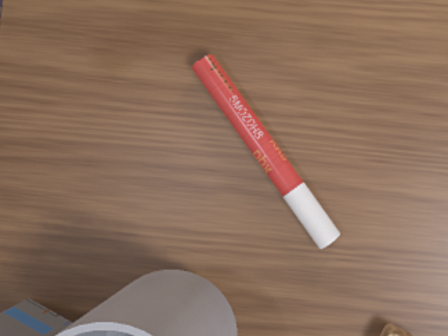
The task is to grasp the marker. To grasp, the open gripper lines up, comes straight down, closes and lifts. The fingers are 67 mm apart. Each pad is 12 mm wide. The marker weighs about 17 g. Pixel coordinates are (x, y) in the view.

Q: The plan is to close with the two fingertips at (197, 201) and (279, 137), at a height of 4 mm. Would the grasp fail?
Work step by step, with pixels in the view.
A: Way in: clear.
The fingers overlap it by 12 mm from their tips.
Width at the pads: 16 mm
Once gripped, the pads press on it head-on.
Weight: about 17 g
Center of mass: (266, 151), 2 mm horizontally from the middle of where it's gripped
The pads can hold that.
Answer: No
